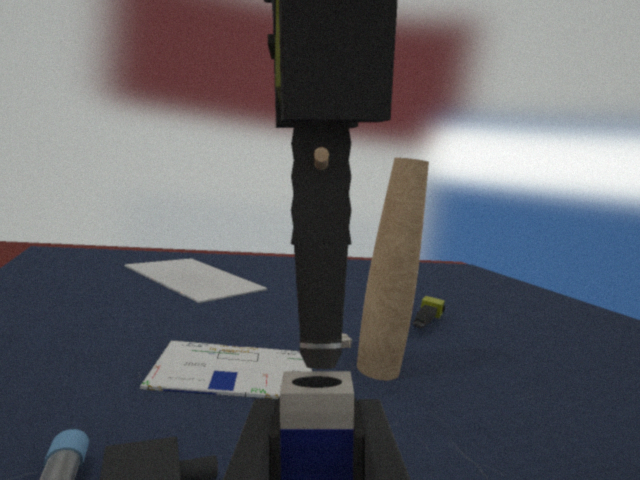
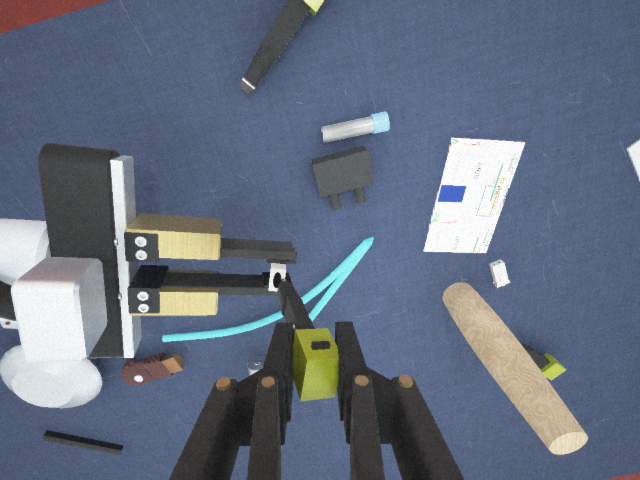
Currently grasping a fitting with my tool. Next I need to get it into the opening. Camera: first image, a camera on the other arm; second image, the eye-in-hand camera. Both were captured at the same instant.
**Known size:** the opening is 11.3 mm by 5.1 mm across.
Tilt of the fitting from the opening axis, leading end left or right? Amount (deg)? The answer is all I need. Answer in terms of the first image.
0°

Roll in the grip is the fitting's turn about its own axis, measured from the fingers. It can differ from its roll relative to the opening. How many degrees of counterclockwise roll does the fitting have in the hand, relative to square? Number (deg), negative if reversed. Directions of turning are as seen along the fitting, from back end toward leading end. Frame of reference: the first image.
-9

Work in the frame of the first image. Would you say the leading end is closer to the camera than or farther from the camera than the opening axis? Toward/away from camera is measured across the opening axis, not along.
farther

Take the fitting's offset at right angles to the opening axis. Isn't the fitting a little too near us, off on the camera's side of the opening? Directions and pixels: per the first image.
No

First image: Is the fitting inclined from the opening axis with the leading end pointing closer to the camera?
yes

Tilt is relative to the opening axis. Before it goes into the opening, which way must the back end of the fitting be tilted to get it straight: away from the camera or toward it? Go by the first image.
The back end must be tilted 11° toward the camera.

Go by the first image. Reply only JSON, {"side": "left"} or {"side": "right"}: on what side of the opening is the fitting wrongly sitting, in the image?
{"side": "right"}
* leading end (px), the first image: [320, 367]
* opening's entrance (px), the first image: [316, 381]
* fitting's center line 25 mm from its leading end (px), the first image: [321, 258]
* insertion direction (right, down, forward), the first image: [0.00, 0.99, 0.15]
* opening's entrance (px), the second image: [277, 280]
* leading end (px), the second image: [282, 283]
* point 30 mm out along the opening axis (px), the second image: [275, 305]
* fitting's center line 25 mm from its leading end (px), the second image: [291, 304]
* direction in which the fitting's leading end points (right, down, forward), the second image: [-0.28, -0.37, 0.88]
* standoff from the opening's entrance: 1.7 mm
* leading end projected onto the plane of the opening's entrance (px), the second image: [282, 282]
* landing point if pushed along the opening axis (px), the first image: [320, 374]
